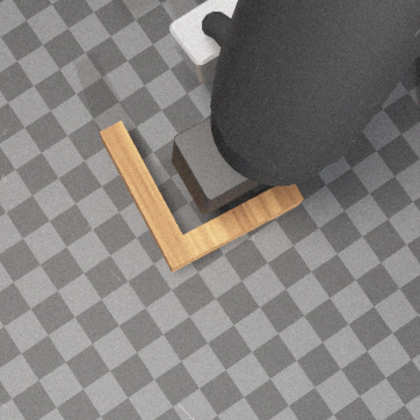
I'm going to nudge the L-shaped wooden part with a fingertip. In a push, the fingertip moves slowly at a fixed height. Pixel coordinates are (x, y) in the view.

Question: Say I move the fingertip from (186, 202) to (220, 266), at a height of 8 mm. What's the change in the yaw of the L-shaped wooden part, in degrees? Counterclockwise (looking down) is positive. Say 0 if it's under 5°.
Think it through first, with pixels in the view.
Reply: In the view, it goes mostly down.
The center of mass is at (188, 207).
The push's line passes through the center of mass.
Pushing down, through the center of mass, slides it with almost no turn.
Answer: 0
